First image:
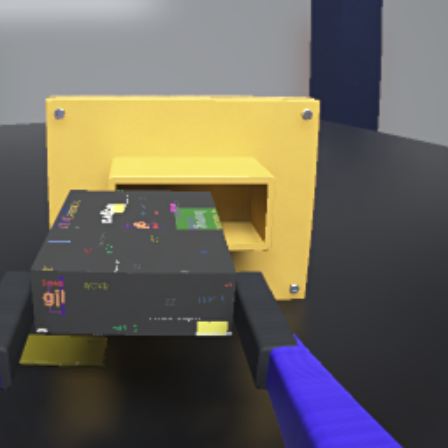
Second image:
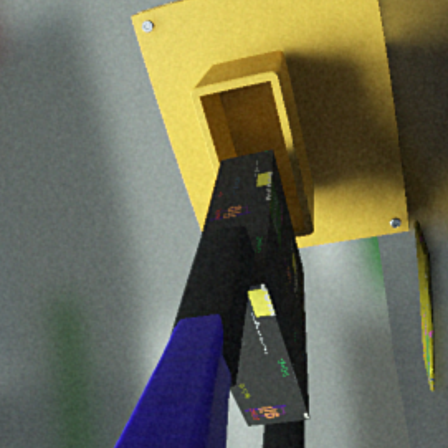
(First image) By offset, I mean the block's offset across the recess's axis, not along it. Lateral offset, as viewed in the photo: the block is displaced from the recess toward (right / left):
Left
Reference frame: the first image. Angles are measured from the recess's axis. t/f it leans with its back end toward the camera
false
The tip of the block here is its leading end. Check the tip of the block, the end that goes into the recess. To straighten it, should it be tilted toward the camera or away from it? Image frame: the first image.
Away from it
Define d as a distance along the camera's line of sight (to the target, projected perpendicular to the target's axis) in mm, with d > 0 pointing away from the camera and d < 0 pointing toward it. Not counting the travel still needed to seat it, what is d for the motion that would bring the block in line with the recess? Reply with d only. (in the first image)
4.5
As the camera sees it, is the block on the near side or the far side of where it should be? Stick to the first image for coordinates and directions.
the near side
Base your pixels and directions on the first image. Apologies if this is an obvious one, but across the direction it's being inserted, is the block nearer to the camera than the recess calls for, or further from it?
nearer
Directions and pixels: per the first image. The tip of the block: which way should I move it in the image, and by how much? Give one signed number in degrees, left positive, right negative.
2°
